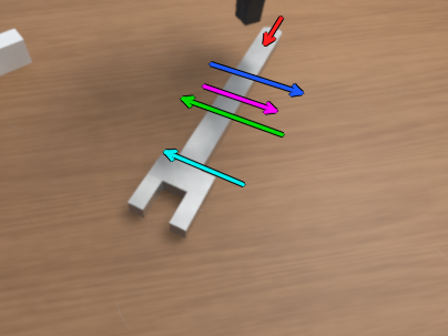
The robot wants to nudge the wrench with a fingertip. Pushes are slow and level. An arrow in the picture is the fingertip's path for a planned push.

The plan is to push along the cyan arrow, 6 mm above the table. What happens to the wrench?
It slides, and turns clockwise by about 20° (seen from above).
